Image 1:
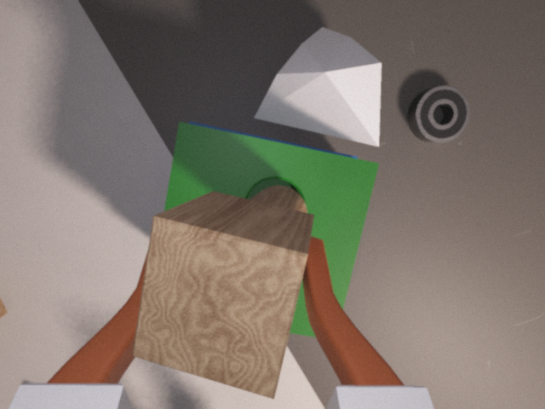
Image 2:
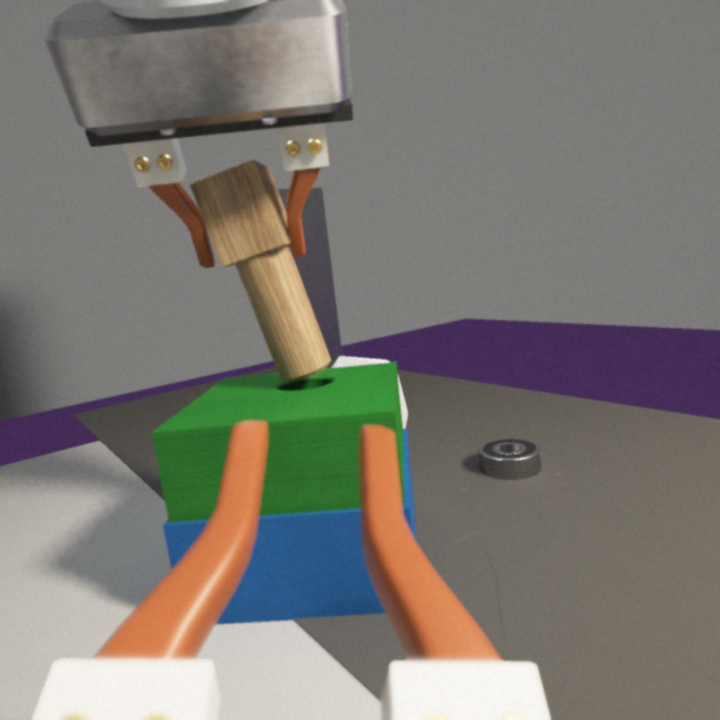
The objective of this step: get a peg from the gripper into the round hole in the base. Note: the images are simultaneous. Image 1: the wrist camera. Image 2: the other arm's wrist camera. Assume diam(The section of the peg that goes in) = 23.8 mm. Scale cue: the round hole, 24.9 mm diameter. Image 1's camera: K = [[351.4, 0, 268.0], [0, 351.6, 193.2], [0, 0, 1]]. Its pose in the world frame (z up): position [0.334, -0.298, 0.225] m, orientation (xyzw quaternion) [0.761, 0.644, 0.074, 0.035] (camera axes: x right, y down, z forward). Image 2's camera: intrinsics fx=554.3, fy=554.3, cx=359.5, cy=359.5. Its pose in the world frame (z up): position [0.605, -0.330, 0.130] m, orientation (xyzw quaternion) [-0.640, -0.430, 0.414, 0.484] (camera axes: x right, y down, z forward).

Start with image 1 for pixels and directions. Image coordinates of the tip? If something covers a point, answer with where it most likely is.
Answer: (279, 212)

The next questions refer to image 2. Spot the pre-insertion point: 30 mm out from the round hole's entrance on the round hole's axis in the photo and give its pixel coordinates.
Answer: (296, 316)

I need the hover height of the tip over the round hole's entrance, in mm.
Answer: 5 mm

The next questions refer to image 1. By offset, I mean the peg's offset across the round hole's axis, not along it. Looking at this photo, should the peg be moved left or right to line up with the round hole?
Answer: It should be moved left.

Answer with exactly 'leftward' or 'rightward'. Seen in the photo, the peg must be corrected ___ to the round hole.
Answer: leftward

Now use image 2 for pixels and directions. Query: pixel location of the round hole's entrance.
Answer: (305, 382)

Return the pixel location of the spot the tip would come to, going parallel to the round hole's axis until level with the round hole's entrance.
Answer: (308, 383)

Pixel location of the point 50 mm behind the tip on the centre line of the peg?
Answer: (265, 265)

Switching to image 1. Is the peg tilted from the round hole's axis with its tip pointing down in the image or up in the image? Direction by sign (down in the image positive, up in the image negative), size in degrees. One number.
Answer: 1

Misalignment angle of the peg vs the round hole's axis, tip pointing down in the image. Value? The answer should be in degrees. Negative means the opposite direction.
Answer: 1

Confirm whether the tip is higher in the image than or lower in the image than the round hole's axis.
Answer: Lower

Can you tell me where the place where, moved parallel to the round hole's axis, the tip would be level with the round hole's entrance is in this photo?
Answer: (278, 210)

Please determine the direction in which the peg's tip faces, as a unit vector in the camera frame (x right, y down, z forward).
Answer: [0.16, -0.14, 0.98]

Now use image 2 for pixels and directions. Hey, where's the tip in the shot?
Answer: (307, 372)

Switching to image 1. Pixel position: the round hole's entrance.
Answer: (274, 207)

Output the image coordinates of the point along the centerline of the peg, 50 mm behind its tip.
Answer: (256, 246)

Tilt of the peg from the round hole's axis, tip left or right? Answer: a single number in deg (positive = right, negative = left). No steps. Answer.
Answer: 13

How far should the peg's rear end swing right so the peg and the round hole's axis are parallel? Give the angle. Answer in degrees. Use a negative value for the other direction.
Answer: 13

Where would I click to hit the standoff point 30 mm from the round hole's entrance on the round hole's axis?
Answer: (282, 223)
